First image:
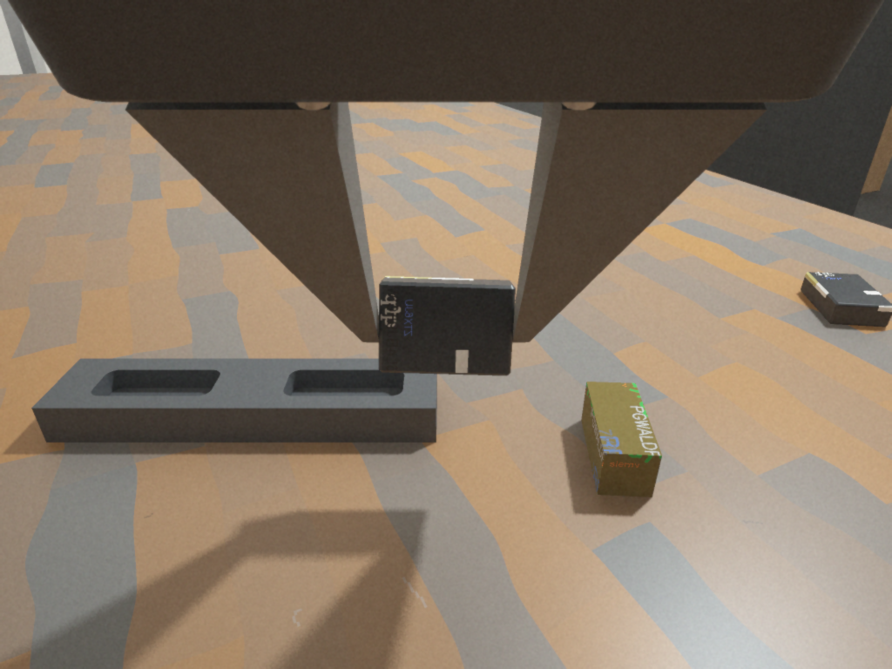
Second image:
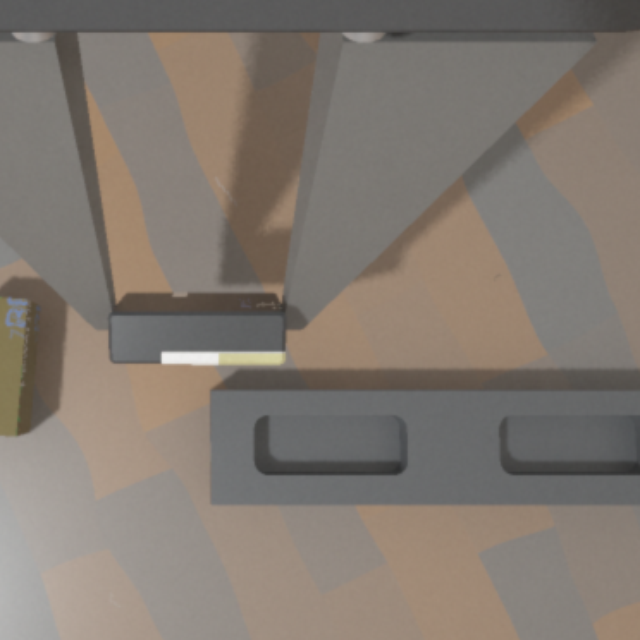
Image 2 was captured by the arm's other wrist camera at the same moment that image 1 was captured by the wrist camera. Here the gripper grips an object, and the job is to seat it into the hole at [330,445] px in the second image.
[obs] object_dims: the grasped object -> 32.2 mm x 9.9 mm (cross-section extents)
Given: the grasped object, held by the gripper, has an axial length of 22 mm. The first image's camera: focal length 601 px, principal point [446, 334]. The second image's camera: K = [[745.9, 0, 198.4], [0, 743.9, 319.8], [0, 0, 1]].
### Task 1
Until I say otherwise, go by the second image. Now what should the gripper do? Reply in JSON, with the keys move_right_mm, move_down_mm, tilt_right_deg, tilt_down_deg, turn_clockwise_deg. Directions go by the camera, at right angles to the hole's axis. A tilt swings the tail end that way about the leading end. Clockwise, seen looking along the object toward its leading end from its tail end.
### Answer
{"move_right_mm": 31.0, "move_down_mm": 28.9, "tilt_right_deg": 2, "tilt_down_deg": -16, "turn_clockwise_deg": 0}
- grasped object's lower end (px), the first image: [444, 369]
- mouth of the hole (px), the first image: [345, 382]
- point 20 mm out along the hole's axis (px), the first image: [339, 326]
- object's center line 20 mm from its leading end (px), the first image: [447, 289]
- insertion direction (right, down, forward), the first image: [0.00, 0.87, 0.50]
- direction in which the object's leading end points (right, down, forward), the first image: [-0.03, 0.97, 0.24]
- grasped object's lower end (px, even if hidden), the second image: [200, 315]
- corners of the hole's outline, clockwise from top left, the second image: [253, 415], [406, 415], [408, 475], [254, 475]
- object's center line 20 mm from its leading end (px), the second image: [197, 336]
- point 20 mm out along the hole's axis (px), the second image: [347, 452]
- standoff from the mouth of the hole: 24.0 mm
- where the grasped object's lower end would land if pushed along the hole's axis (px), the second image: [200, 324]
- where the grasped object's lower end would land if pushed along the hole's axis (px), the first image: [444, 443]
